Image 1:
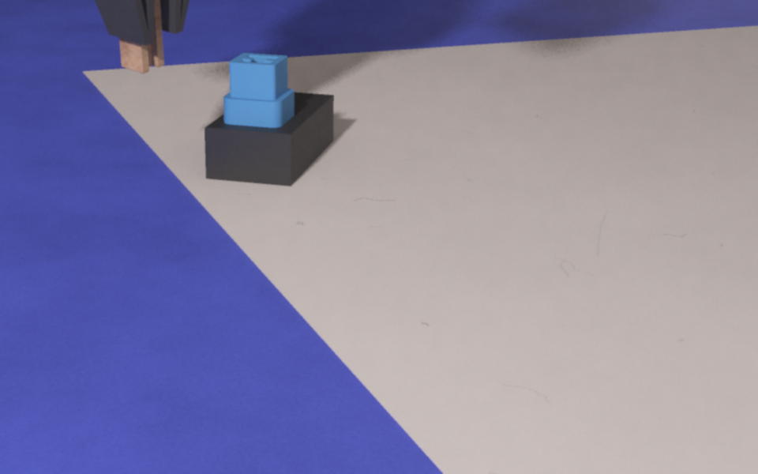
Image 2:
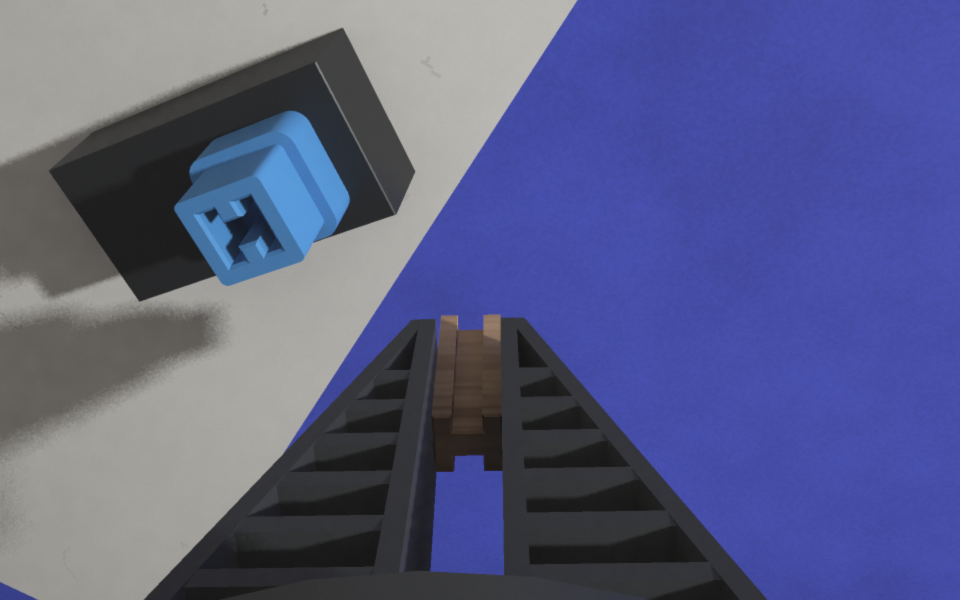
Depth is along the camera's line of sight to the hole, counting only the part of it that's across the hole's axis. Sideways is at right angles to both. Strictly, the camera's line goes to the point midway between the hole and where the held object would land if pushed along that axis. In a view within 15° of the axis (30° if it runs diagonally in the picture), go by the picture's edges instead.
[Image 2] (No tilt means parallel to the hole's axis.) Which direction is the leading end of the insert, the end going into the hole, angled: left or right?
left

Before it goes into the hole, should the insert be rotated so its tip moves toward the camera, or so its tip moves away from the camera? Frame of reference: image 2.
It should be rotated so its tip moves toward the camera.

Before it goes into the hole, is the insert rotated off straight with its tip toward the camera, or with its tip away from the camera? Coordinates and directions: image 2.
It's rotated with its tip away from the camera.

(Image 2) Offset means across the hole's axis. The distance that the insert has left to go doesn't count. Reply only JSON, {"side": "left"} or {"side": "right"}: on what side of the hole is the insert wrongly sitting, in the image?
{"side": "right"}

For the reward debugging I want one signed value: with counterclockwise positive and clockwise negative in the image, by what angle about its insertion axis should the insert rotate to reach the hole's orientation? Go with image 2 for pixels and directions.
22°

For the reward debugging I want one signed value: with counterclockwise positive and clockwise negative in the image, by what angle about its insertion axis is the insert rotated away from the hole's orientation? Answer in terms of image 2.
-22°
